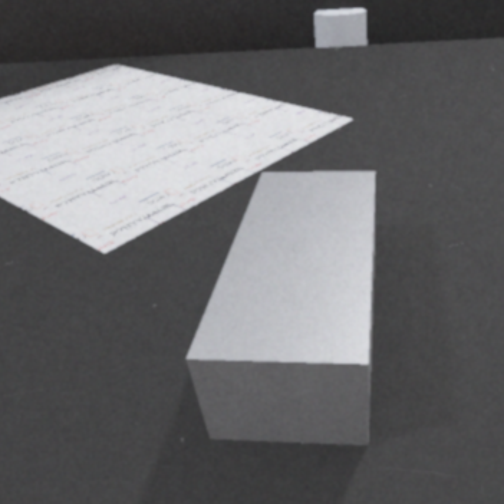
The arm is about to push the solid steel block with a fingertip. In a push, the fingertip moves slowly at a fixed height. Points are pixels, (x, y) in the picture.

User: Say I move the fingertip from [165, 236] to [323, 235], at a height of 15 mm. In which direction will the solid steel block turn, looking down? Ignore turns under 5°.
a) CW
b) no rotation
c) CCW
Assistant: a
